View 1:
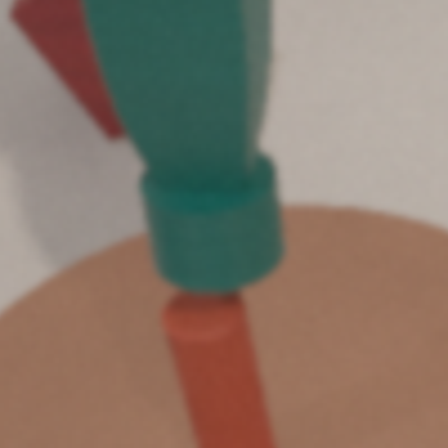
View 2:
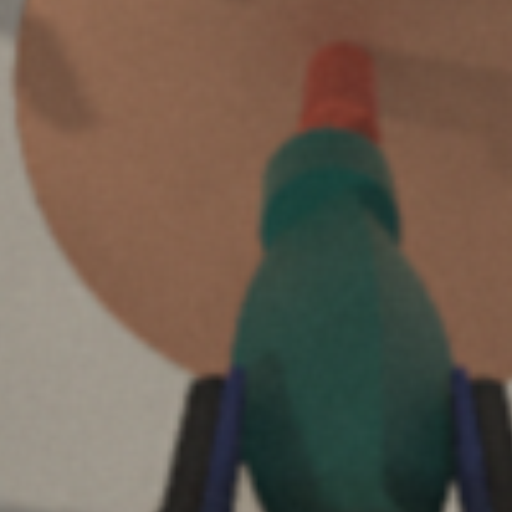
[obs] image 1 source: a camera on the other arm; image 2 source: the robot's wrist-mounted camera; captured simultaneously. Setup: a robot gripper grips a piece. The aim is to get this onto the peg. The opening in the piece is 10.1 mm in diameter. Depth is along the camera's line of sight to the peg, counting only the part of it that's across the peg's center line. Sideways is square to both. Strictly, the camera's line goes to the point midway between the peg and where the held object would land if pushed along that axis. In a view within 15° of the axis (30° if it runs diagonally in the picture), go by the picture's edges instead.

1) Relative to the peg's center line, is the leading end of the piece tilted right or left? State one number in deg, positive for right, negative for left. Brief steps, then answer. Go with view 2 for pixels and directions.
Leading end at (327, 186)
50 mm back along its center line: (351, 472)
If it were straight, that would be at (314, 415)
The difference has a component of 40.7 px right
At about 13.21 px/mm, that's 40.7 / 13.21 = 3.1 mm
Its back end leans asin(3.1 / 50) = 4° that way, so its leading end points left
Answer: -4
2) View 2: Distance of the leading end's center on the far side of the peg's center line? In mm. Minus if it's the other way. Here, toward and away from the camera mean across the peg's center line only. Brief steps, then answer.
View 2: leading end at (327, 186), peg at (339, 141)
View 1: leading end at (220, 255), peg at (202, 307)
Let g be the gap along the axis, d the offset away from view 2's camera, and s the offset to the right in view 2
s ≈ -1.1 mm
In view 2 it looks 5.1 mm out along the axis: 0.31 g + 0.95 d + 0.01 s = 5.1
In view 1 it looks 5.3 mm out along the axis: 0.73 g + 0.31 d + 0.62 s = 5.3
Solving: g = 6.9 mm, d = 3.1 mm
Answer: +3.1
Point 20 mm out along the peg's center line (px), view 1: (170, 176)
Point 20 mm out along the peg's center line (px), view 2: (336, 202)
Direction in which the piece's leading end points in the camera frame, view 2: [-0.05, -0.39, 0.92]
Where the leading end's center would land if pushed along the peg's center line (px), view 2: (328, 166)
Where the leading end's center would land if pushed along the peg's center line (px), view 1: (230, 298)
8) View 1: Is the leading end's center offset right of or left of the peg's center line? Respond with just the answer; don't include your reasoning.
Right
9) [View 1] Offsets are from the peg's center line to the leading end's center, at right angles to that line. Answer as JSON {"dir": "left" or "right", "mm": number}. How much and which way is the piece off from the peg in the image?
{"dir": "right", "mm": 3.3}
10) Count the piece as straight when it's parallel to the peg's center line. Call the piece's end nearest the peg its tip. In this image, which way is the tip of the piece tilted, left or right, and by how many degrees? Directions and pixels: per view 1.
Left, 3 degrees
